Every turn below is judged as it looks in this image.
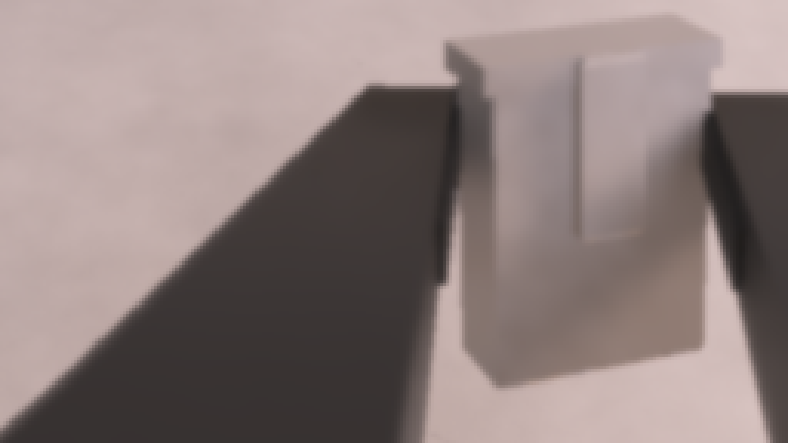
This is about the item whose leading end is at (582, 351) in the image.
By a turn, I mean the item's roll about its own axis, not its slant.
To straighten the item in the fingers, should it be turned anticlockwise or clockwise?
Clockwise
